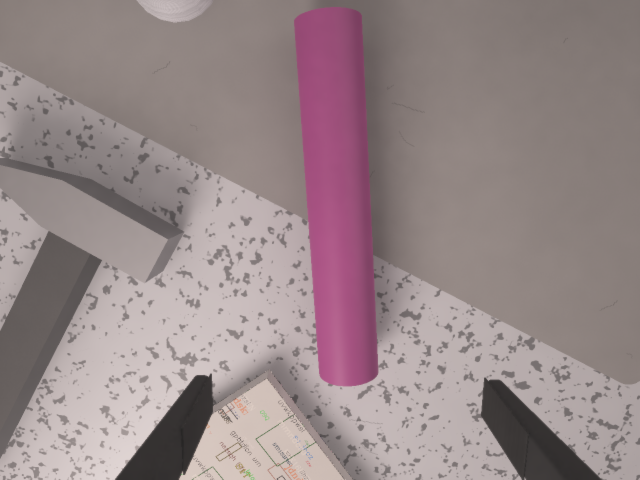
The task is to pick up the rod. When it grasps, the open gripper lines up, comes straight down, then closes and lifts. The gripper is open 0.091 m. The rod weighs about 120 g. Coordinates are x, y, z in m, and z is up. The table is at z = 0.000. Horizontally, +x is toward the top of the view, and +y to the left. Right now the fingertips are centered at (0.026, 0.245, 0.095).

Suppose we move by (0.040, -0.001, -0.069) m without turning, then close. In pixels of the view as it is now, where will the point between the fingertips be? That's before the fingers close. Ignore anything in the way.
(342, 242)

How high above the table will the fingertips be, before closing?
0.027 m

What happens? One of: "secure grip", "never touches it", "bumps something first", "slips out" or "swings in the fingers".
slips out

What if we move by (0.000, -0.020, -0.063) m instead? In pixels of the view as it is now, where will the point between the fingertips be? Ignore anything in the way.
(381, 326)

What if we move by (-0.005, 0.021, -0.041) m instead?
(293, 355)

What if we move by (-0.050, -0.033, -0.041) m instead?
(414, 451)
